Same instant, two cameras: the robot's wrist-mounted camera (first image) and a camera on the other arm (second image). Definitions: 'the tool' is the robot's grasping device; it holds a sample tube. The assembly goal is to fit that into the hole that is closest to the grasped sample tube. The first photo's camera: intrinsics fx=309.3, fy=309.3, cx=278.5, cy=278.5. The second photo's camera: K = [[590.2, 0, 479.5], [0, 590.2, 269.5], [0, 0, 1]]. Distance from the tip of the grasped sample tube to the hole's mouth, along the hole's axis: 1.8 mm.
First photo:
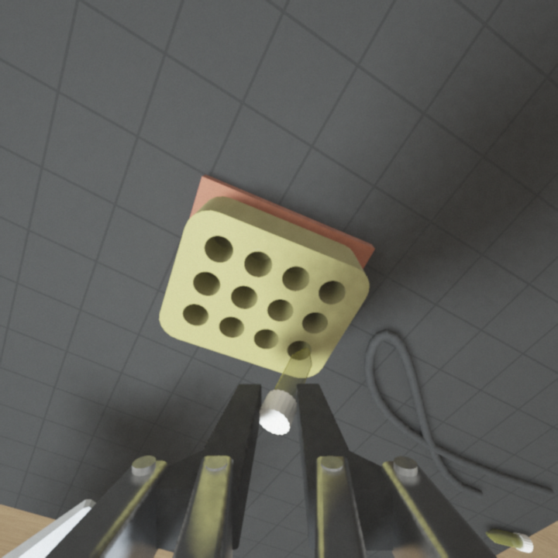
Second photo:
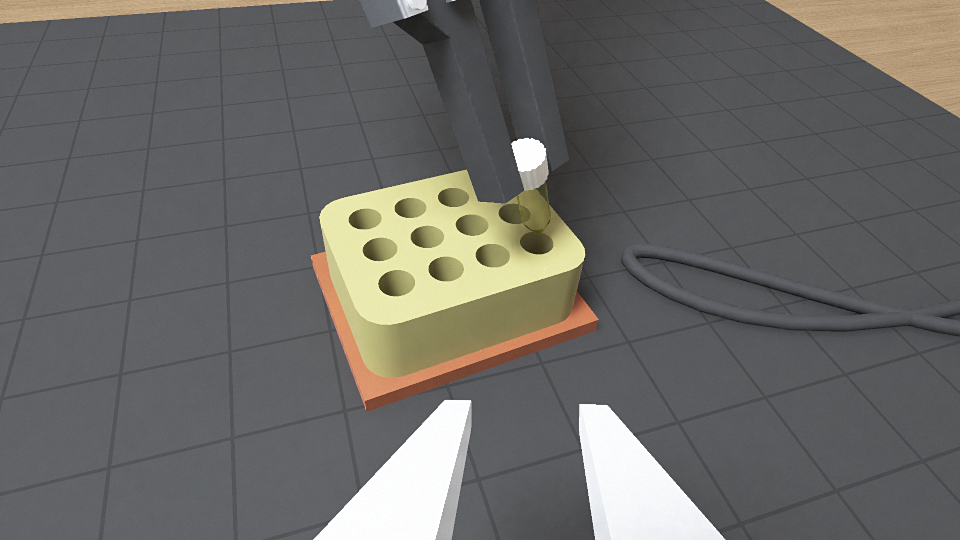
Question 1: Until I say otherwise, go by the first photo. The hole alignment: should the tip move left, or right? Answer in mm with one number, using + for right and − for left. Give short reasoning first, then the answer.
Tip at (306, 349), hole at (299, 350)
Gap along the axis ≈ 1.8 mm
Pushed straight in, it lands at (306, 347)
Its miss has a component of 7.6 px right
Scale that way ≈ 2.07 px/mm
Offset = 7.6 / 2.07 = 3.7 mm
Final answer: -3.7
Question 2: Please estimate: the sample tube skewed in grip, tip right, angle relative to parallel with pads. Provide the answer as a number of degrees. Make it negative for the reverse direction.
+21
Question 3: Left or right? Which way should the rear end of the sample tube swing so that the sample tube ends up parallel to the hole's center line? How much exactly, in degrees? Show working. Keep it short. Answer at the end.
Tip at (306, 349)
30 mm back along its center line: (285, 395)
If it were straight, that would be at (312, 399)
The difference has a component of 26.7 px left
At about 2.53 px/mm, that's 26.7 / 2.53 = 10.6 mm
Its rear end leans asin(10.6 / 30) = 21° that way, so its tip points right
Final answer: 21 degrees right
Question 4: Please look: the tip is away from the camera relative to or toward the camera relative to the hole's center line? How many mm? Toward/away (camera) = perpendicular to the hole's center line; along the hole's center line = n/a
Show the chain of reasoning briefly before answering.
The first photo: tip at (306, 349), hole at (299, 350)
The second photo: tip at (538, 231), hole at (536, 242)
Let g be the gap along the axis, d the offset away from the first photo's camera, and s the offset to the right in the first photo
s ≈ 3.7 mm
In the first photo it looks -0.2 mm out along the axis: 0.63 g + 0.77 d - 0.01 s = -0.2
In the second photo it looks 4.0 mm out along the axis: 0.75 g - 0.3 d + 0.59 s = 4.0
Solving: g = 1.8 mm, d = -1.7 mm
Final answer: 1.7 mm toward
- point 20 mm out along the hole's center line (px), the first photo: (301, 380)
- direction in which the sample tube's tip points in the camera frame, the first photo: [0.36, -0.42, 0.83]
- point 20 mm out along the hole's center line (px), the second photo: (543, 198)
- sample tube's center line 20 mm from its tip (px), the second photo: (532, 199)
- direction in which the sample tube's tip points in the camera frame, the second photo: [0.18, 0.48, 0.86]
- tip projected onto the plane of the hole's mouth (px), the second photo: (538, 235)
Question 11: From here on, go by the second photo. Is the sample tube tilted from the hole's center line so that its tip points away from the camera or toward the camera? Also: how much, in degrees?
18 degrees away
